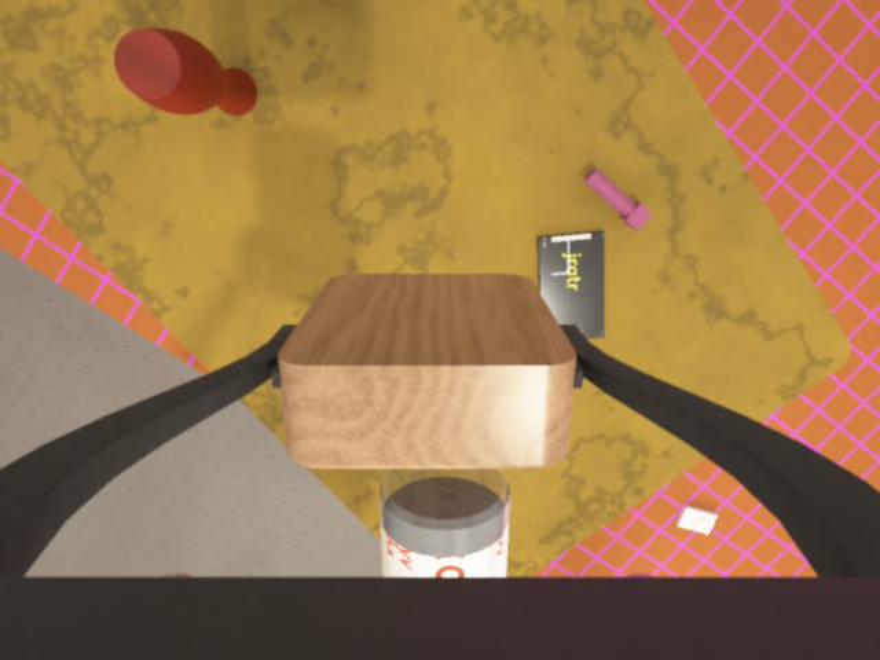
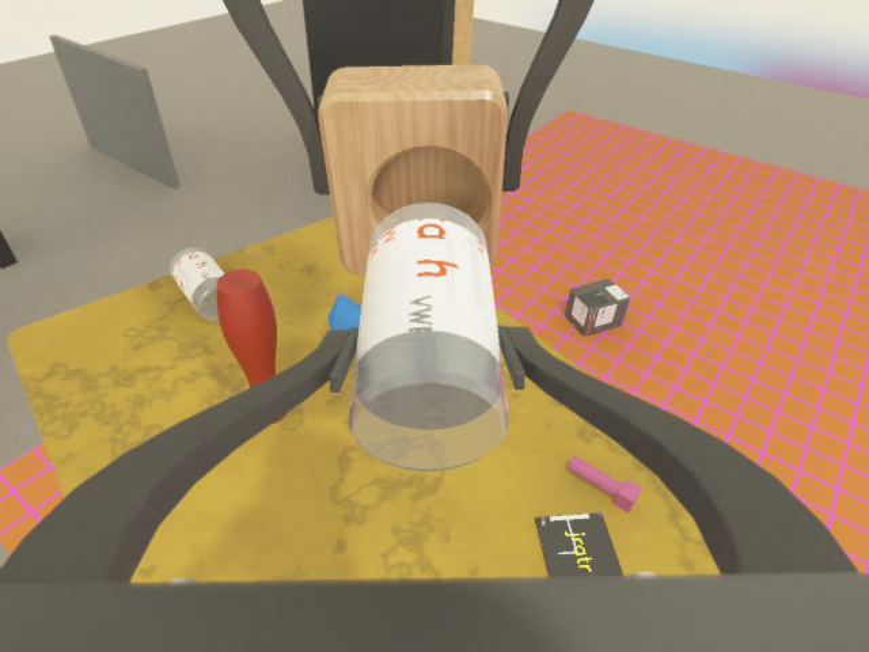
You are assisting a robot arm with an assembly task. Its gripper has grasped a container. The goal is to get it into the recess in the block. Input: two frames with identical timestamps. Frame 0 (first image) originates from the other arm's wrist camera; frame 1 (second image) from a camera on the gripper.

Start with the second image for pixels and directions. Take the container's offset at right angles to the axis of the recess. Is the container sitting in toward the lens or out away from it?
in
